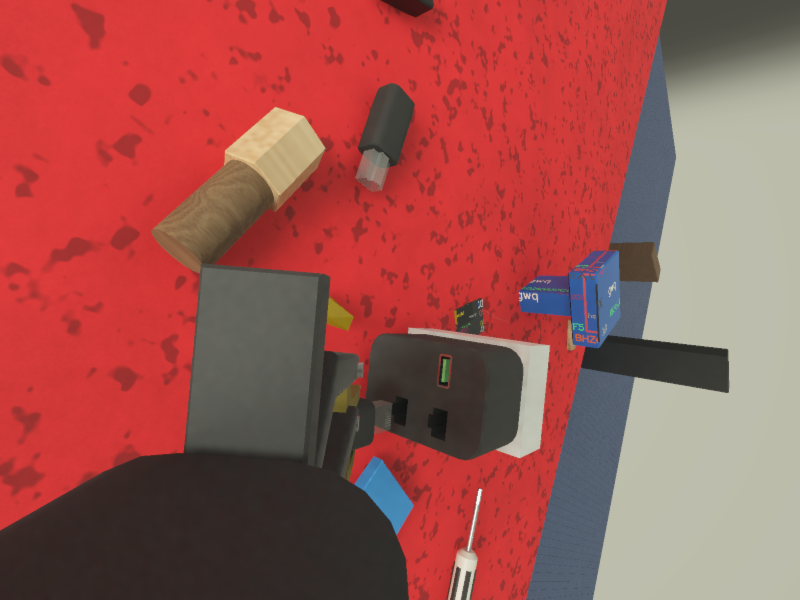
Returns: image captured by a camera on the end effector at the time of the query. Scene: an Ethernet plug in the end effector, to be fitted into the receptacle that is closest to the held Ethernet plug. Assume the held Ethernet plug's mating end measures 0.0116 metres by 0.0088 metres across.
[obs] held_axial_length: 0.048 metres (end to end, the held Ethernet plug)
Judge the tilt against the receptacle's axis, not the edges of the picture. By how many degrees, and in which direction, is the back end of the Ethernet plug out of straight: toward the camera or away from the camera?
3°, toward the camera
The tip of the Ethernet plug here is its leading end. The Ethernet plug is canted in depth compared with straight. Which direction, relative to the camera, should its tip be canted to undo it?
Toward the camera
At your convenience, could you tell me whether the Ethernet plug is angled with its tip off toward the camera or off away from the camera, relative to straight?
Away
